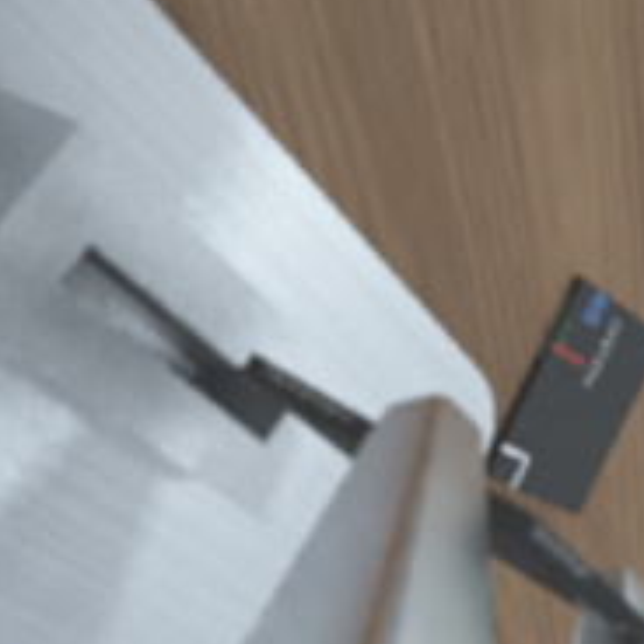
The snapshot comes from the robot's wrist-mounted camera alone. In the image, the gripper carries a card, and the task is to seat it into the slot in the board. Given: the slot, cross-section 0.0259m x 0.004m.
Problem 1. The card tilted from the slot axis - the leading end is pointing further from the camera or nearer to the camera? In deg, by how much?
nearer, 3°

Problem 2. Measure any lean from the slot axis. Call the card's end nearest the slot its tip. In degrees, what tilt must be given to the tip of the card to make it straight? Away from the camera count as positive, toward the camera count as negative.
+3°

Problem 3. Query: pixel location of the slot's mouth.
(188, 354)

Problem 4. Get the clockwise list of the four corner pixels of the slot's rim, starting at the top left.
(93, 246), (290, 412), (266, 444), (63, 284)

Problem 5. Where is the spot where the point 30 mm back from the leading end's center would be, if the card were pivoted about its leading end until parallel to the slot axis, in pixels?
(572, 571)

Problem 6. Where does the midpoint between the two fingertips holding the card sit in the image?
(540, 508)

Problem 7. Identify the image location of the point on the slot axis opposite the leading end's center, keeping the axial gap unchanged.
(293, 416)

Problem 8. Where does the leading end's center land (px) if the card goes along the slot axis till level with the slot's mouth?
(228, 371)

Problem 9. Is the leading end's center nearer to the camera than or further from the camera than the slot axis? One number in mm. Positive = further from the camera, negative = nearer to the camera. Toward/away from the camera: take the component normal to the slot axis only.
4.5

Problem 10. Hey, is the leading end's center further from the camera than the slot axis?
yes

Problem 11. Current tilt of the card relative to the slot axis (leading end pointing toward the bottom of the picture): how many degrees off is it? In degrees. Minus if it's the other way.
-1

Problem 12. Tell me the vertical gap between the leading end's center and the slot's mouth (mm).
16.7 mm

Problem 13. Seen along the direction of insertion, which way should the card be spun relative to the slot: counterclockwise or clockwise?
It should be spun clockwise.

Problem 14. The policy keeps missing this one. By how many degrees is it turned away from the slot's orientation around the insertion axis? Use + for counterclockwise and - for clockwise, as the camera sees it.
2°

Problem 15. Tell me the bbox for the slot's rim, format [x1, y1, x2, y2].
[63, 246, 290, 444]

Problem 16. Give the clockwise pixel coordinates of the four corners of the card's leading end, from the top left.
(251, 349), (411, 481), (399, 499), (236, 371)

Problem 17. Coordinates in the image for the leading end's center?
(332, 431)
